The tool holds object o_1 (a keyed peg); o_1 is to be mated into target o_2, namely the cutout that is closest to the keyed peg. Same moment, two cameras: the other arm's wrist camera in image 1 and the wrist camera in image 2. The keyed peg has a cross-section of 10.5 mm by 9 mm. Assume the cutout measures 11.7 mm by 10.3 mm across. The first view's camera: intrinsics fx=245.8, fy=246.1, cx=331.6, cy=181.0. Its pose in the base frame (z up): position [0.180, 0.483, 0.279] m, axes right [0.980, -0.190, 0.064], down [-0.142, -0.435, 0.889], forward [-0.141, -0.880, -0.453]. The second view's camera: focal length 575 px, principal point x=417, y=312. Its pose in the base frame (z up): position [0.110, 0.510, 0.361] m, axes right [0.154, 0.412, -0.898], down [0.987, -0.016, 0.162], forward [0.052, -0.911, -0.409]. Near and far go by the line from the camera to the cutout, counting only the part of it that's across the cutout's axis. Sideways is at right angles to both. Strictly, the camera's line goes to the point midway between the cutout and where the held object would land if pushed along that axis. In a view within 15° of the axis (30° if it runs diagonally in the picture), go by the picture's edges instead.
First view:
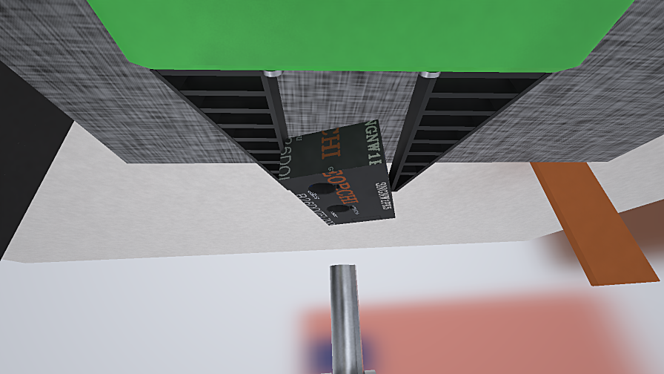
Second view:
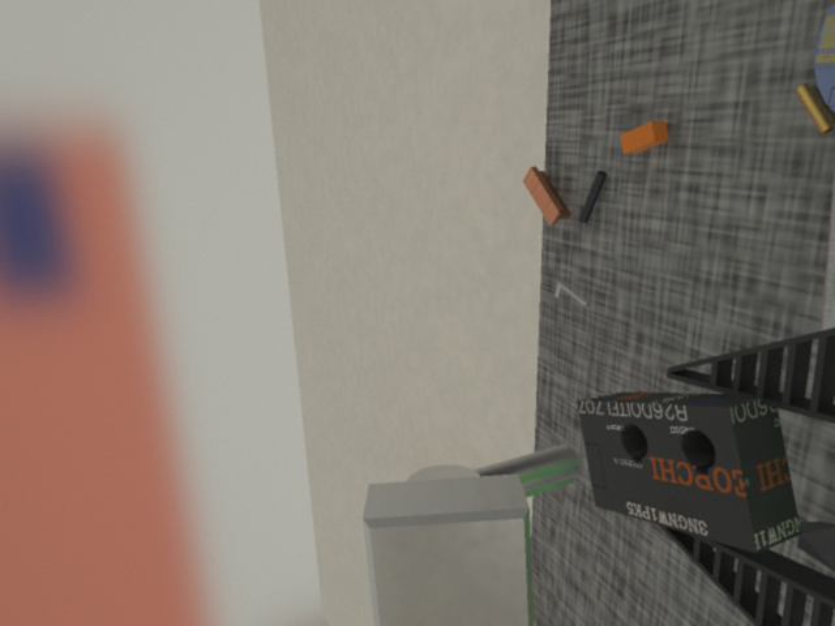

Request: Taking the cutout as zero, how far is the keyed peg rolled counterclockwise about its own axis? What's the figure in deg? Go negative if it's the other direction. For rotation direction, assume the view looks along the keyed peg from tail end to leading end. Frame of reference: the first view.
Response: 0

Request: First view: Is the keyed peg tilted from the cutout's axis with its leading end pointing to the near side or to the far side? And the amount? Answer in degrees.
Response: 0 deg

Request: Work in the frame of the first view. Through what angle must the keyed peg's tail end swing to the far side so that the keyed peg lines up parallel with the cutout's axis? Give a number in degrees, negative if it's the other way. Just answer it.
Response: 0

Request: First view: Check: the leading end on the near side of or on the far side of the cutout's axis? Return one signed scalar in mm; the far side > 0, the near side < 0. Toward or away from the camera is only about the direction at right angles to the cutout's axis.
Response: 0
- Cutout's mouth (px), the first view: x=338, y=209
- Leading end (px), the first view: x=340, y=266
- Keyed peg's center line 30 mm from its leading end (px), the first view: x=345, y=356
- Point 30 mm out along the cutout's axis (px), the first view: x=341, y=281
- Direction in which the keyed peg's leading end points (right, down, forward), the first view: [-0.04, -0.90, 0.44]
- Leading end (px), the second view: x=568, y=460
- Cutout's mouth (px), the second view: x=633, y=441
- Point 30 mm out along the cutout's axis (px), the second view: x=551, y=465
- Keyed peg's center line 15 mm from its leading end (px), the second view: x=523, y=473
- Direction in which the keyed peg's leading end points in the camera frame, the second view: [0.91, -0.13, 0.40]
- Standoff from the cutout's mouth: 24 mm
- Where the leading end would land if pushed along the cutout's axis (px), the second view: x=633, y=441
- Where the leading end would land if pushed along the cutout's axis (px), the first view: x=338, y=209

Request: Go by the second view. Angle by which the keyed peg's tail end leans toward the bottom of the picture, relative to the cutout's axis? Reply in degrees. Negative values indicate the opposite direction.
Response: 0
